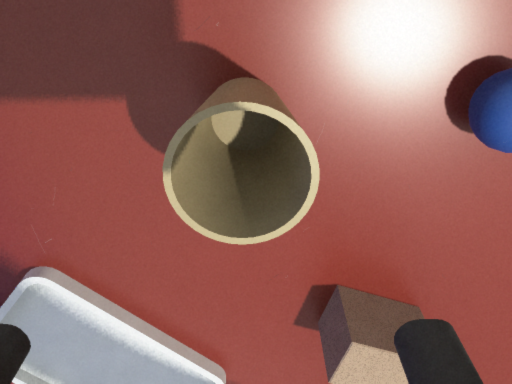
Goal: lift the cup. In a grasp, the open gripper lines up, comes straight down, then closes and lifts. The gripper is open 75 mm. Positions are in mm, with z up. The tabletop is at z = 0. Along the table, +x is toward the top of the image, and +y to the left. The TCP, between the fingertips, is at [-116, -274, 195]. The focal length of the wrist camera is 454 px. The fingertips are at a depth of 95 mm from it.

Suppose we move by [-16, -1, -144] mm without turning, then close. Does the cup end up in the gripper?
Yes

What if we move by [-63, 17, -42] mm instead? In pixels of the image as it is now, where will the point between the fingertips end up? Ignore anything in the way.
[183, 383]
